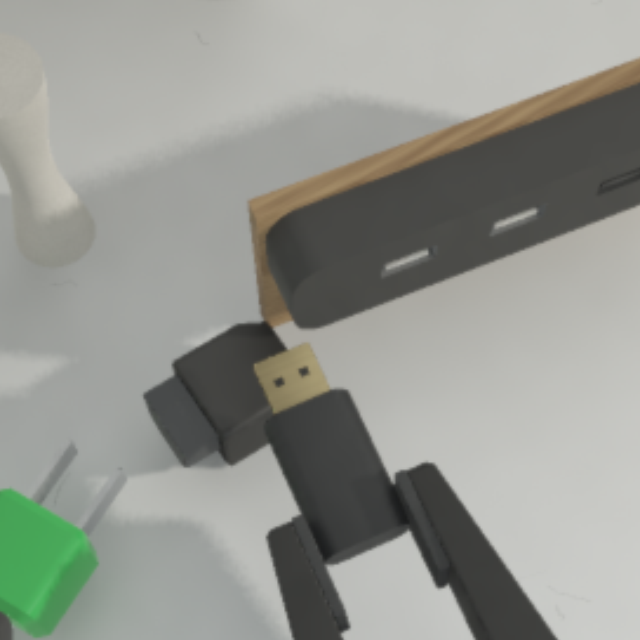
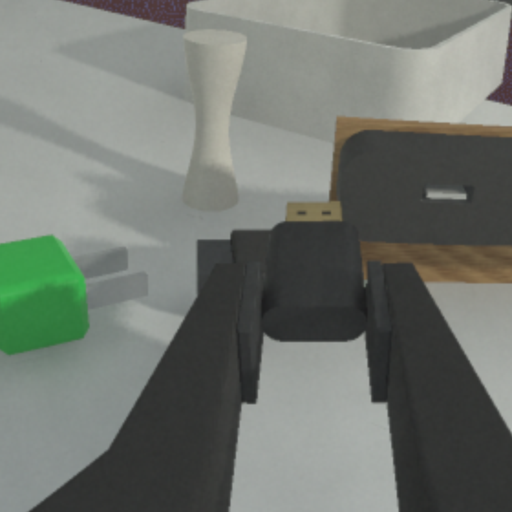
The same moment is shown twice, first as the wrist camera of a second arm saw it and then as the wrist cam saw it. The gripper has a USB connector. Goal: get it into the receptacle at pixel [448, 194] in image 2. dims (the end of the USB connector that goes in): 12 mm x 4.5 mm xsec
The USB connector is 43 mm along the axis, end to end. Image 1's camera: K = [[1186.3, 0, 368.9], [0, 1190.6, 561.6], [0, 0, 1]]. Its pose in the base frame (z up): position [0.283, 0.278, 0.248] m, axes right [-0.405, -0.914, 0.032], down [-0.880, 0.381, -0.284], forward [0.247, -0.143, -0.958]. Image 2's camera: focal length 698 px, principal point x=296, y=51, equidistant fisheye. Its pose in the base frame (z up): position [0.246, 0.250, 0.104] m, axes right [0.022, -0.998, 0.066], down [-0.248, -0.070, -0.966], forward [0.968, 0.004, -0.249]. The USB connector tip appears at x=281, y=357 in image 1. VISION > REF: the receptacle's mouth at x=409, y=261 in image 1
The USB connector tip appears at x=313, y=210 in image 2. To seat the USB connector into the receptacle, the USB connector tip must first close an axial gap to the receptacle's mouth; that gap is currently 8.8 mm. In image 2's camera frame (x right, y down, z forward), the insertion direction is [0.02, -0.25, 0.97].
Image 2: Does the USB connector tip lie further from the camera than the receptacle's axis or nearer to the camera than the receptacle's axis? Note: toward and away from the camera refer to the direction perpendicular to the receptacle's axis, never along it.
nearer
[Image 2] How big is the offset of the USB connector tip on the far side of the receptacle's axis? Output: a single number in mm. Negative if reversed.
-7.8
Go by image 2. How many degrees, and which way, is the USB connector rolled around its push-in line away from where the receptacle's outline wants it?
4.6° counterclockwise.
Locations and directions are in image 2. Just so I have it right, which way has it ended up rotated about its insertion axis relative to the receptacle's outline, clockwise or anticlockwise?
Anticlockwise
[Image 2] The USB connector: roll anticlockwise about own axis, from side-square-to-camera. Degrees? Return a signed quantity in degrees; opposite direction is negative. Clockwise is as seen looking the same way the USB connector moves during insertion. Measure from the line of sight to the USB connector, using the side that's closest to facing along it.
0.0
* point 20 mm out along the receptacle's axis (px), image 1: x=450, y=343
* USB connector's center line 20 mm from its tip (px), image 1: x=321, y=443
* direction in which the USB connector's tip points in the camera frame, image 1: [-0.41, -0.88, 0.25]
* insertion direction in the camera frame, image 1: [-0.41, -0.88, 0.25]
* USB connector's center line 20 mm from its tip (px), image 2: x=314, y=256
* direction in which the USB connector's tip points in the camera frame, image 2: [0.02, -0.25, 0.97]
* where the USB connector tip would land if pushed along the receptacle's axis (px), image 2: x=313, y=192
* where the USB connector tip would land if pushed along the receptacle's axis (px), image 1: x=264, y=320
